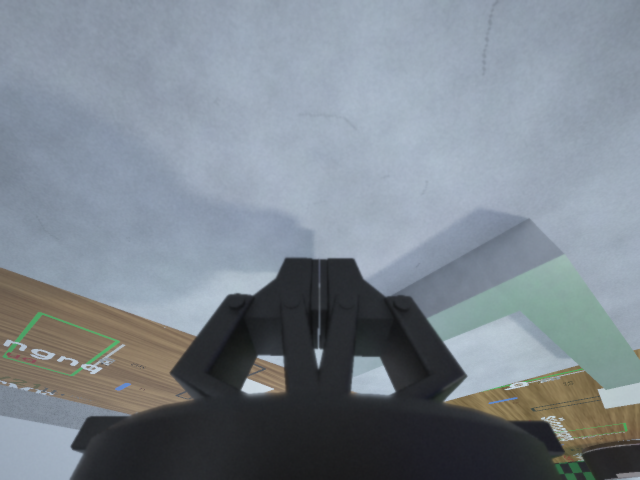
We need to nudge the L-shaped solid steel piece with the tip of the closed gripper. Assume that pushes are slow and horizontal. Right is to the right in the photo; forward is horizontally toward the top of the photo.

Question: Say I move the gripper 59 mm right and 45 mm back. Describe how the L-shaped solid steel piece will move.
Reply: It slides, and turns counterclockwise by about 20° (seen from above).

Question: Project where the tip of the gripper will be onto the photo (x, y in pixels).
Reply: [443, 341]

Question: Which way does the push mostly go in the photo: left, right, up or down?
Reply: right

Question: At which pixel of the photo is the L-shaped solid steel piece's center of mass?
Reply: [511, 324]

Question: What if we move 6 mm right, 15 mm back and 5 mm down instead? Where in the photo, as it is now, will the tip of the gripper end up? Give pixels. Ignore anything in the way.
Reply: [332, 293]

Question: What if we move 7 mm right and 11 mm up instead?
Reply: [340, 304]

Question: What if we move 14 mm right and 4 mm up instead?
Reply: [358, 288]
